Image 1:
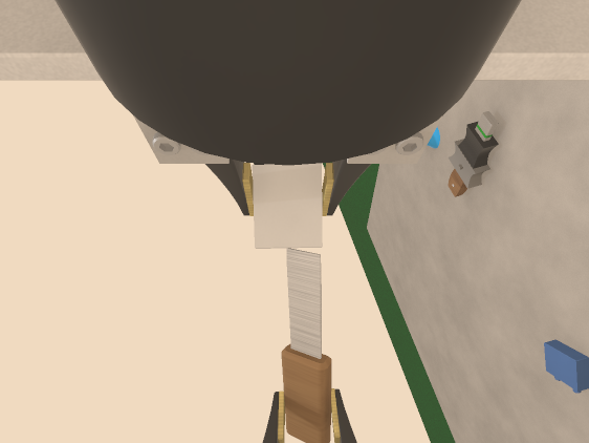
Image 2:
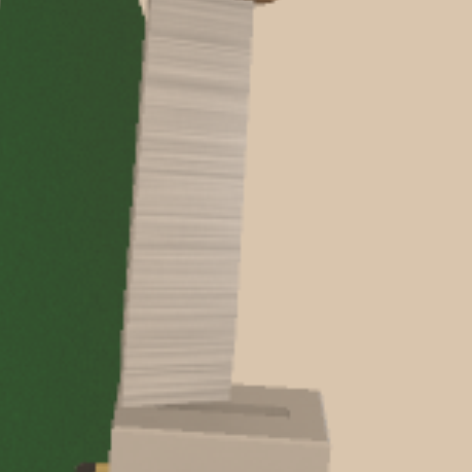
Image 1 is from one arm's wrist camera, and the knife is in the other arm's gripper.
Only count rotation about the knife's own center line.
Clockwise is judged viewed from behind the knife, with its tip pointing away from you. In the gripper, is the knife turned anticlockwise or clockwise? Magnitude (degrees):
anticlockwise, 31°
